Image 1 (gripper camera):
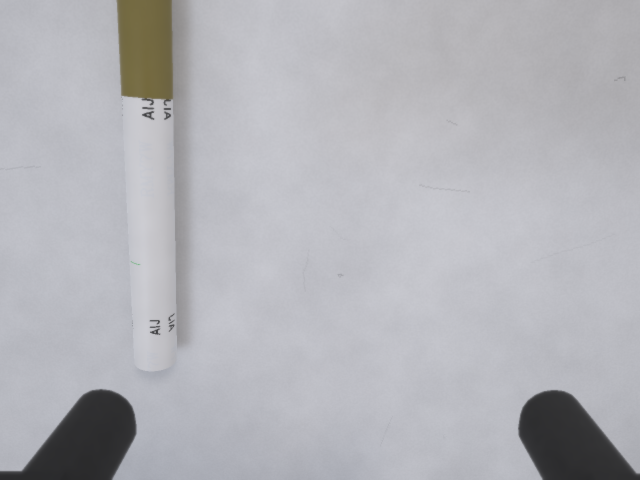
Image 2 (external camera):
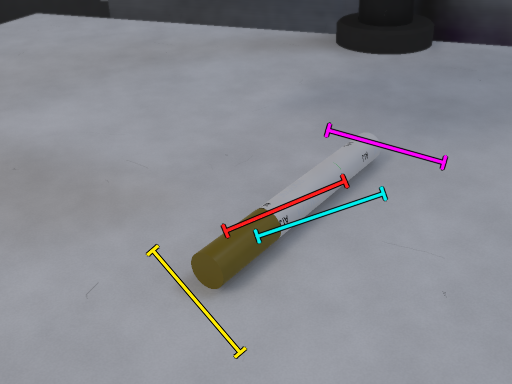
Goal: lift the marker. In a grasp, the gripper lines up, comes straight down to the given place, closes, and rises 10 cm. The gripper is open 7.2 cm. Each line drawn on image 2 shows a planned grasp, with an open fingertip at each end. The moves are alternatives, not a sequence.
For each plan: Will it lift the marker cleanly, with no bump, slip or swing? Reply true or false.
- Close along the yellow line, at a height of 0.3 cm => false
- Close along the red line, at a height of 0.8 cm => false
